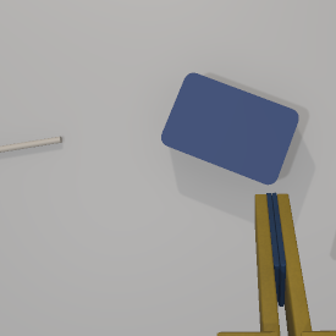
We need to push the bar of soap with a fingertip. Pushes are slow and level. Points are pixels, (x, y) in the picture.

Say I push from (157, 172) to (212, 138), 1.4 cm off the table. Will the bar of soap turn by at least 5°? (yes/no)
yes
